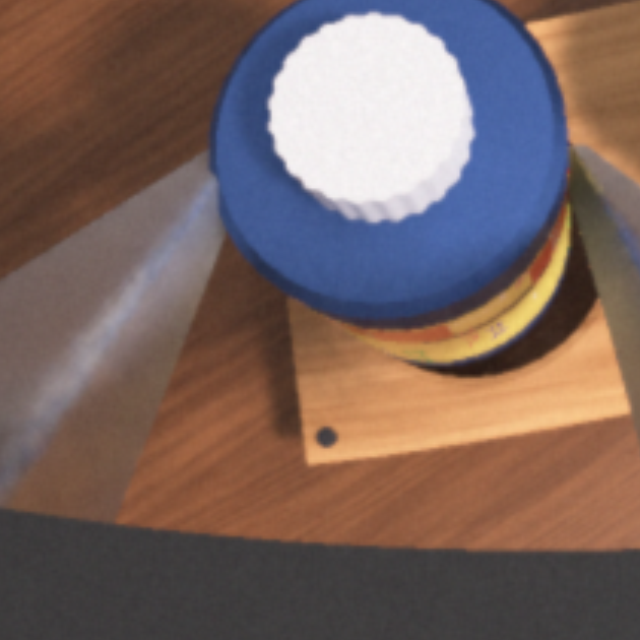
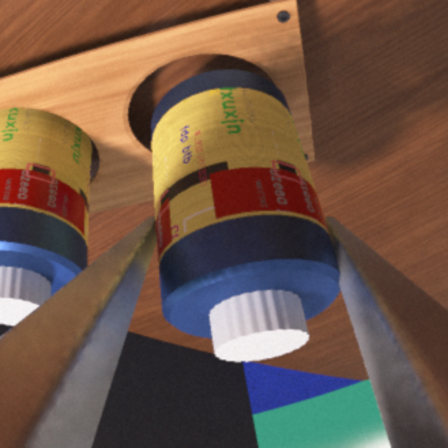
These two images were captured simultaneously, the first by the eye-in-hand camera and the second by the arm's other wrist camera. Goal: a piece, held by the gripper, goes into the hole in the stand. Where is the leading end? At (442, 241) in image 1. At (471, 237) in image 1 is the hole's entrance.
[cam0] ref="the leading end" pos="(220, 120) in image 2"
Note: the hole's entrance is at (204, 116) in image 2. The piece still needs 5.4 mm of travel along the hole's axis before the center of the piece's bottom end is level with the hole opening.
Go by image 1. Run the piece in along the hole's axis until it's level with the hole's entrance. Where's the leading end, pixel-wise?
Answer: (445, 246)
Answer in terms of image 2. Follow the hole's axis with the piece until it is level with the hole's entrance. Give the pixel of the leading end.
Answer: (218, 110)
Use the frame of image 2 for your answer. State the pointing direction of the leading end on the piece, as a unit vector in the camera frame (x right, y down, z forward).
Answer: [-0.16, -0.70, 0.70]
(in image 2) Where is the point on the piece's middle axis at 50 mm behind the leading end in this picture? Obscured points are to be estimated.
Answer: (239, 227)
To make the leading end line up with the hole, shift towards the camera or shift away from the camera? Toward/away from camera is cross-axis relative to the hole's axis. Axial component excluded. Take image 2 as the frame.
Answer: Away
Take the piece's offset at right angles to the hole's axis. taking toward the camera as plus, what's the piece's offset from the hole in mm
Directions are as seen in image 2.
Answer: +1.7 mm
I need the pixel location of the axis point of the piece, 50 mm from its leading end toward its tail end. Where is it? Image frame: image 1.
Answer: (409, 183)
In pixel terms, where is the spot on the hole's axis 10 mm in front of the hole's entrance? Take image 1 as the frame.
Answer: (467, 226)
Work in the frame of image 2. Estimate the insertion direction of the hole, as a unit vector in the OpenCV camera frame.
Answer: [-0.16, -0.71, 0.68]
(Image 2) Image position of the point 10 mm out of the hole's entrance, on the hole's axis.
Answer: (207, 134)
